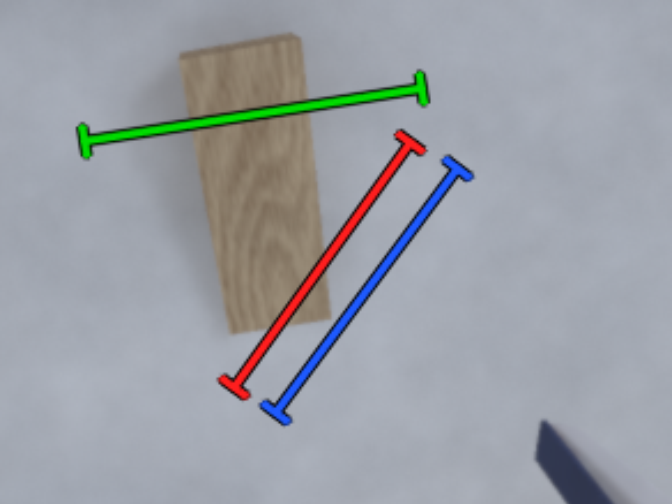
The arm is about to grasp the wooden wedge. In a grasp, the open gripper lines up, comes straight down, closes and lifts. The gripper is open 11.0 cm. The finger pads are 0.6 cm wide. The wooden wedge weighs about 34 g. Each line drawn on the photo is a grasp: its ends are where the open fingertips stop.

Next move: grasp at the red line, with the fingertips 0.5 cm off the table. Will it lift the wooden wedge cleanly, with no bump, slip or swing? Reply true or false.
false
